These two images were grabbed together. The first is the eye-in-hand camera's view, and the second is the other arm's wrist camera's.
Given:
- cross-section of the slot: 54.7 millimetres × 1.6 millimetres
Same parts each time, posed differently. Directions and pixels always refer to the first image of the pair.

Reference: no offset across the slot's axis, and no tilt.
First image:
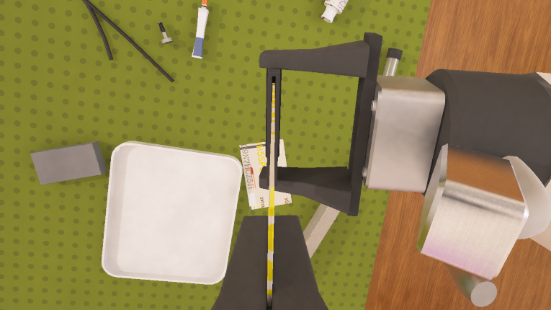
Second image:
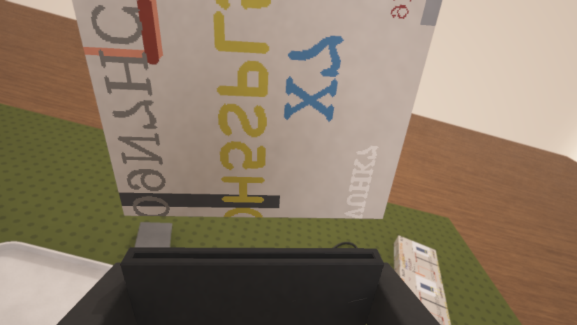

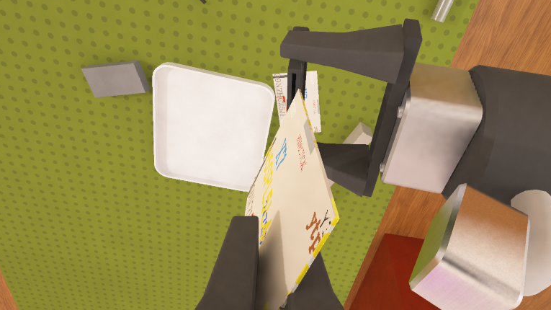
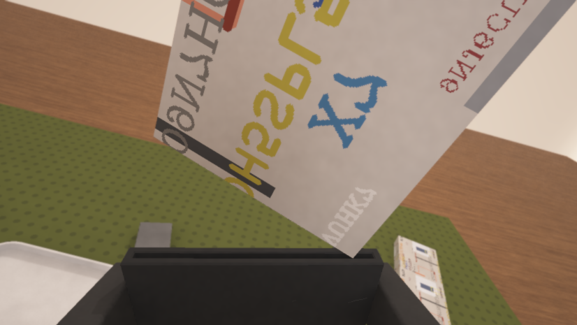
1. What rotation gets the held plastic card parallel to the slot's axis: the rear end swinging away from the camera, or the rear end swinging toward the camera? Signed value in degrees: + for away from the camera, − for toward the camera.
20
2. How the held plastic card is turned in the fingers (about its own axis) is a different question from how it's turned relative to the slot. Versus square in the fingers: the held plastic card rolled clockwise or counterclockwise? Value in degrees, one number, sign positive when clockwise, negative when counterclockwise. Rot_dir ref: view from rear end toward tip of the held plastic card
23
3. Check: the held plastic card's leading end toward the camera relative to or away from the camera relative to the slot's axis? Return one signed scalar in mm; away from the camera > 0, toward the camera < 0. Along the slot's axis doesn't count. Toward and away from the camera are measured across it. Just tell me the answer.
2.6
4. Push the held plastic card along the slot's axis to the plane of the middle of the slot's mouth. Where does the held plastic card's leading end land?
(276, 126)

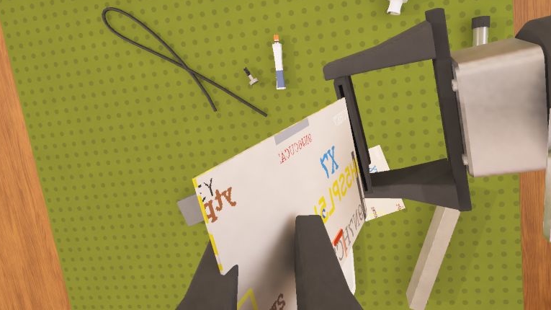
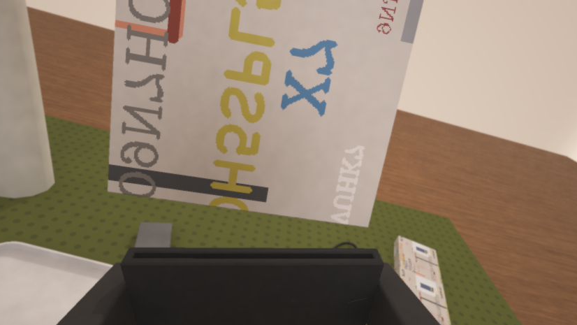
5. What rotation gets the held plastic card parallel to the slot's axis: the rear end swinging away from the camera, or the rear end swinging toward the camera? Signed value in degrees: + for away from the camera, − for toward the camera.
5
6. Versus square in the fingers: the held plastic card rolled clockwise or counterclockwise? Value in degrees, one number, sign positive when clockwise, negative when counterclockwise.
-17
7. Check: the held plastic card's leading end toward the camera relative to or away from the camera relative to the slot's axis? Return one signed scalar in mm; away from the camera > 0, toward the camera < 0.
3.0
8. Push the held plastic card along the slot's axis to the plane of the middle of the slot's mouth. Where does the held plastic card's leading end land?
(355, 147)

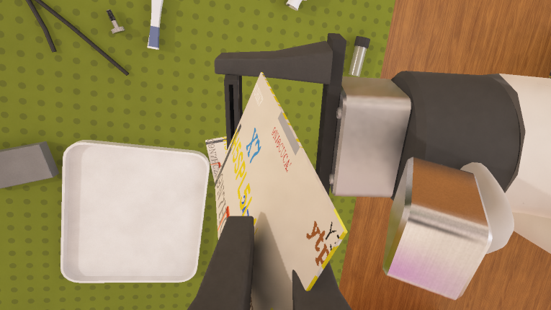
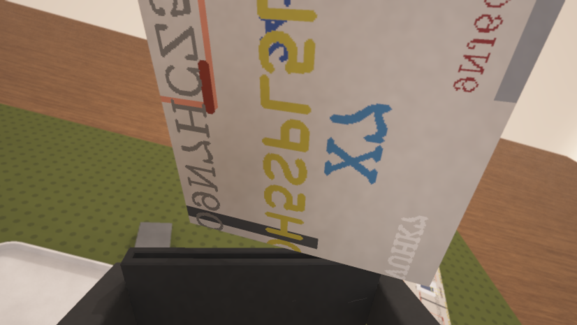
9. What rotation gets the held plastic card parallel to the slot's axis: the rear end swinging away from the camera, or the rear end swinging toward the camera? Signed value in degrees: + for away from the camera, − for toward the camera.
-3
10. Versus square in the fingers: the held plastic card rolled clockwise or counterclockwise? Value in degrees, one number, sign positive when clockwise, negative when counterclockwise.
23
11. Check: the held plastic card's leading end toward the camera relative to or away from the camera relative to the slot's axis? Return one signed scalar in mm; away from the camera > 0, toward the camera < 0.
-9.0
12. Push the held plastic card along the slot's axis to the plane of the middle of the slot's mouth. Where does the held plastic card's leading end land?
(237, 126)
